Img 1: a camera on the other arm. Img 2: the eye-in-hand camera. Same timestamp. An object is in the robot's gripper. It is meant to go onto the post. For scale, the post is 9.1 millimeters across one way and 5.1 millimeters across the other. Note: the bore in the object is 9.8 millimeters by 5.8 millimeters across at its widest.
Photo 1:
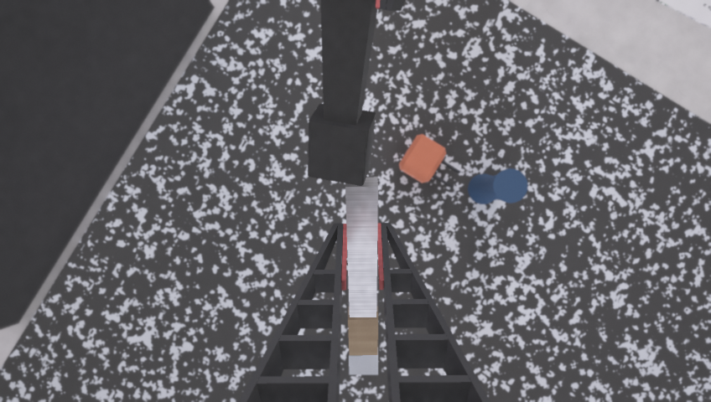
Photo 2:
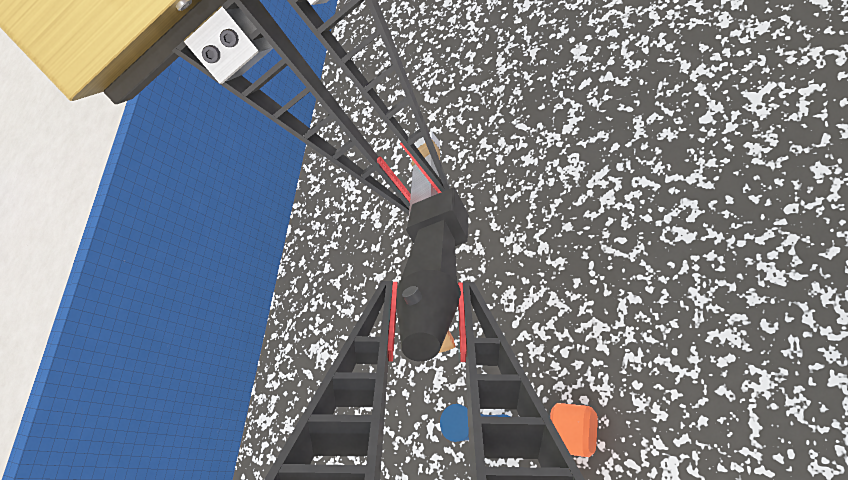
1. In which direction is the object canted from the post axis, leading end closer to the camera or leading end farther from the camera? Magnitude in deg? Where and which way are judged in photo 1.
0 degrees

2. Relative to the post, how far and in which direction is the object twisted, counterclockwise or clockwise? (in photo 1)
It's twisted 11° clockwise.

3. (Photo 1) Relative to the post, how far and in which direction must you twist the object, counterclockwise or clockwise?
Twist it 11° counterclockwise.

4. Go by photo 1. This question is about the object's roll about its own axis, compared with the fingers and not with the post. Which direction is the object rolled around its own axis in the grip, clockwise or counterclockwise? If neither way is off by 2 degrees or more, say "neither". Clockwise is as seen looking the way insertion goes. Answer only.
Counterclockwise

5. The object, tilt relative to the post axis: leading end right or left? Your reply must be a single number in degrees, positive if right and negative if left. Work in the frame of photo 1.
-5

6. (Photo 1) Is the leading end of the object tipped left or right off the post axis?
Left

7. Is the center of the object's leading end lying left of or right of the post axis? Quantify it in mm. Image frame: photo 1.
Left, 6 mm

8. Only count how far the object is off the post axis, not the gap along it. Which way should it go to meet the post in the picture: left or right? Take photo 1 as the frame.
Right

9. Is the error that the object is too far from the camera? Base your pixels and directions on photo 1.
Yes

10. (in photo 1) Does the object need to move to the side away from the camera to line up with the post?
No

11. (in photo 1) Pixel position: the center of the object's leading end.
[339, 171]

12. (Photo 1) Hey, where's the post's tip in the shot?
[361, 181]

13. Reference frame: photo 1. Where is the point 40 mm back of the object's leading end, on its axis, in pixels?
[349, 25]

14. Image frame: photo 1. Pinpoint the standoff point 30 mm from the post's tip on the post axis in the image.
[360, 79]

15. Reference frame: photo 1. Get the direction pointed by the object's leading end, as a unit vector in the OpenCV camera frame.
[-0.08, 0.82, 0.57]

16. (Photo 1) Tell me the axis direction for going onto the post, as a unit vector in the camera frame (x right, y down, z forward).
[0.01, 0.82, 0.57]

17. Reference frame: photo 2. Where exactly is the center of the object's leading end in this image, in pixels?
[440, 210]

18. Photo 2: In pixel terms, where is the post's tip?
[424, 215]

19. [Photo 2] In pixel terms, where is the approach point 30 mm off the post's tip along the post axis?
[423, 257]

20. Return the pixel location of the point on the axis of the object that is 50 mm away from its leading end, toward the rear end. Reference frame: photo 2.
[427, 297]

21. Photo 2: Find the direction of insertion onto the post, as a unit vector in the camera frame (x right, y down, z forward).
[0.01, -0.44, 0.90]

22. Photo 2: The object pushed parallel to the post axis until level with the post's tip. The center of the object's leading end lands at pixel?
[440, 206]

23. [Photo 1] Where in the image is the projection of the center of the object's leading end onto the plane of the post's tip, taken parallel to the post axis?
[339, 181]
